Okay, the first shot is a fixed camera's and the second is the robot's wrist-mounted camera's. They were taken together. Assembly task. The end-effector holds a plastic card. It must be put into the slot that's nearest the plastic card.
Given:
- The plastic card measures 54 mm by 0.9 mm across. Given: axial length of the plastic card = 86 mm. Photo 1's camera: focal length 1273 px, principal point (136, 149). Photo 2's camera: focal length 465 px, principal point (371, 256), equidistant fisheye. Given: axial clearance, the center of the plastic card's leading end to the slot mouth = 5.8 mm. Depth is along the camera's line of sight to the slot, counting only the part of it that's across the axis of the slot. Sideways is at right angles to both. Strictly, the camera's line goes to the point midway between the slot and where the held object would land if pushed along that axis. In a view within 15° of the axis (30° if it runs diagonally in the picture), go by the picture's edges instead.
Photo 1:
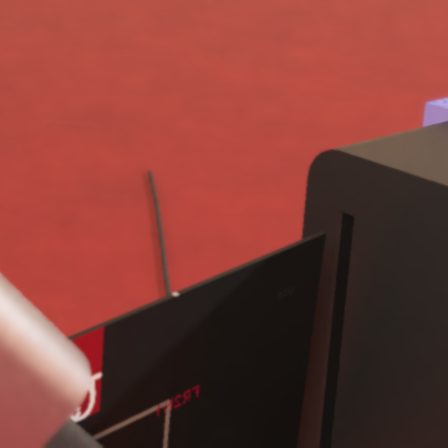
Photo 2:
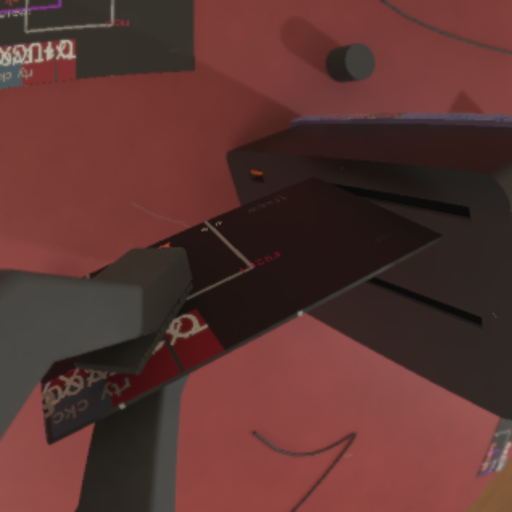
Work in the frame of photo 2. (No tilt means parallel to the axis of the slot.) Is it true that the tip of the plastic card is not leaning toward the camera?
No
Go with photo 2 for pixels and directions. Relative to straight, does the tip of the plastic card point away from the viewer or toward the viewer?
toward
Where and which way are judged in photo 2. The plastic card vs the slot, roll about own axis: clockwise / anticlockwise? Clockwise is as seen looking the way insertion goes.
Clockwise
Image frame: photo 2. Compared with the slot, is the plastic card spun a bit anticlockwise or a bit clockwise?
clockwise
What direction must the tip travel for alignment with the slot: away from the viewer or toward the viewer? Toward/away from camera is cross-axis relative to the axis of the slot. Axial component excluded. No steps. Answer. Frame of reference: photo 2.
Away
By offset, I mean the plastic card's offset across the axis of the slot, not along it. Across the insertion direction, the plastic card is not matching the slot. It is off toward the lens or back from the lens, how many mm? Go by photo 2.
Toward the lens, 1 mm.
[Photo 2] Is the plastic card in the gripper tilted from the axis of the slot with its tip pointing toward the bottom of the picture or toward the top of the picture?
Down
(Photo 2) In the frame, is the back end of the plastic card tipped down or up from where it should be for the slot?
up
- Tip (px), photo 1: (307, 358)
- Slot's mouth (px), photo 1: (332, 355)
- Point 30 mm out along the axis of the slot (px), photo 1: (218, 400)
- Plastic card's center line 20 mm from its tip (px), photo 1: (230, 397)
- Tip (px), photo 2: (368, 201)
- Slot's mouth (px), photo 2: (384, 197)
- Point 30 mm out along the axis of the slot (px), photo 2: (289, 245)
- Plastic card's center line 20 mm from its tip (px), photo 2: (300, 231)
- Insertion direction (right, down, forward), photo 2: [0.73, -0.43, 0.52]
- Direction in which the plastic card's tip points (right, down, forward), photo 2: [0.79, -0.41, 0.46]
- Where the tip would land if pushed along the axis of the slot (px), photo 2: (384, 193)
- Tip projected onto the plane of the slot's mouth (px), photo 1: (328, 350)
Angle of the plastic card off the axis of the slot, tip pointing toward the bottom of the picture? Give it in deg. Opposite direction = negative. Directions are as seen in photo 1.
-4
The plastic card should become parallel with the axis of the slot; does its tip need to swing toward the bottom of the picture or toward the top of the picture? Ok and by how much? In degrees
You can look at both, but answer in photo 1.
4 degrees down
